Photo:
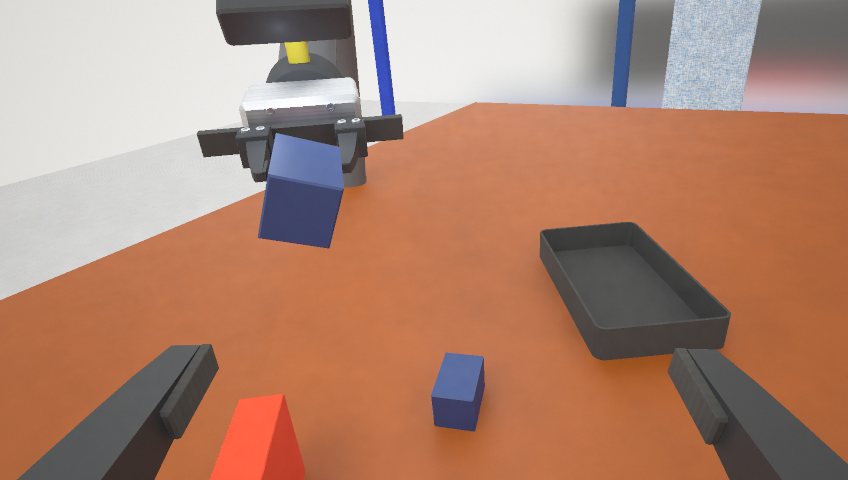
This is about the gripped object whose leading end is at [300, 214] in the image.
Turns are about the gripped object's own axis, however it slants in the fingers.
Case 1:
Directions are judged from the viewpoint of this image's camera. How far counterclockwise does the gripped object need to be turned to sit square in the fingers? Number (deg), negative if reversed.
19
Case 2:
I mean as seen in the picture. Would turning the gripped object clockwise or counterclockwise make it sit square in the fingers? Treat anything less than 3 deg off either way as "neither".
counterclockwise
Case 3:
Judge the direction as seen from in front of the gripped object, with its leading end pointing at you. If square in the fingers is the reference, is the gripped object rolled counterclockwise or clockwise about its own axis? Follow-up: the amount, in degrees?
clockwise, 19 deg
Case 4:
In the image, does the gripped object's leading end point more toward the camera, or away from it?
toward
